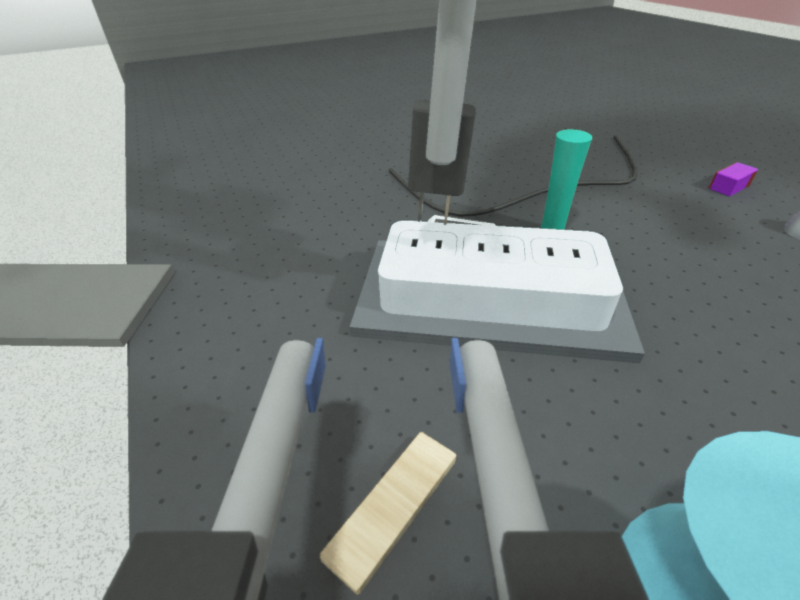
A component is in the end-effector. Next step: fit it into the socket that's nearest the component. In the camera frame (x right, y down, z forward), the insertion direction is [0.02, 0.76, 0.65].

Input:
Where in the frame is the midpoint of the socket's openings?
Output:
x=426, y=243

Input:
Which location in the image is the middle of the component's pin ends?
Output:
x=432, y=221

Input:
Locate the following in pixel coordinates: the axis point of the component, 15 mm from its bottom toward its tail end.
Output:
x=435, y=193

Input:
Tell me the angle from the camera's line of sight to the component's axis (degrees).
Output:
61

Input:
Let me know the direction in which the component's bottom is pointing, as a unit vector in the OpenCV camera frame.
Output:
[-0.05, 0.77, 0.64]

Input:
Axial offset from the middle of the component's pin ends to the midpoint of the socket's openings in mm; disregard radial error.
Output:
16.2 mm

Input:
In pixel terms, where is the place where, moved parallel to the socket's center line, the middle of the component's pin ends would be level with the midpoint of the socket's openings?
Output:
x=431, y=248

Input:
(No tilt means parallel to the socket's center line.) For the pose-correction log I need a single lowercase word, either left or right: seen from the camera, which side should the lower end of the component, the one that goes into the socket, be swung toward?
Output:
right

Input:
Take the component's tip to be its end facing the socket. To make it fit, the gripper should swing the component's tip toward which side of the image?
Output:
Right

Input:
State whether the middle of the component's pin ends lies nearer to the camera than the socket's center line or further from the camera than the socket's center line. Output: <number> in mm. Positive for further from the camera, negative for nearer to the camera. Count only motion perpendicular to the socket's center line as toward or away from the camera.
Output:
-4.3

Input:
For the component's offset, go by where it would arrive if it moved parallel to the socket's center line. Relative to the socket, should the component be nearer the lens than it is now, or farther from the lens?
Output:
Farther

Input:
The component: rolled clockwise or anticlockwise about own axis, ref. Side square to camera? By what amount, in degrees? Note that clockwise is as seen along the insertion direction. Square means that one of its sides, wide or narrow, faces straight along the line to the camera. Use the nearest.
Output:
2° clockwise

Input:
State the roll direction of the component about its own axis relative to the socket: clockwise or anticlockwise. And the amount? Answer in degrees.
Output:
0°

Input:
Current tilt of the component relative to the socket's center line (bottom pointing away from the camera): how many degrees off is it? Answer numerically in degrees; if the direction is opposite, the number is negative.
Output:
-1

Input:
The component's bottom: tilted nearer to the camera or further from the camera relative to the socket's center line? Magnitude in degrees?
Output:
1° nearer
